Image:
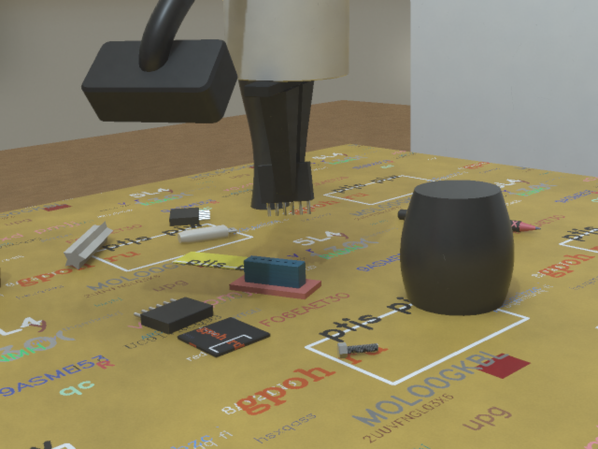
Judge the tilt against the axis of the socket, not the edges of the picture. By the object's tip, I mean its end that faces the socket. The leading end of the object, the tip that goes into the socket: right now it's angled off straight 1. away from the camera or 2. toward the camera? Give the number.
2
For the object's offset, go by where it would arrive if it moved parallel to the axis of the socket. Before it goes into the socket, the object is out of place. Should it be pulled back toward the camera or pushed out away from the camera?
Pulled back
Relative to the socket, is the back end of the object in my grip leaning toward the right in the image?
No
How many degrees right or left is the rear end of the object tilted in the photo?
4° left.
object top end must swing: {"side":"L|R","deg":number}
{"side":"R","deg":4}
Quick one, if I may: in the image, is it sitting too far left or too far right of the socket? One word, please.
right
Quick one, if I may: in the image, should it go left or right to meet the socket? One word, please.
left
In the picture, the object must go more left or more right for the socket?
More left
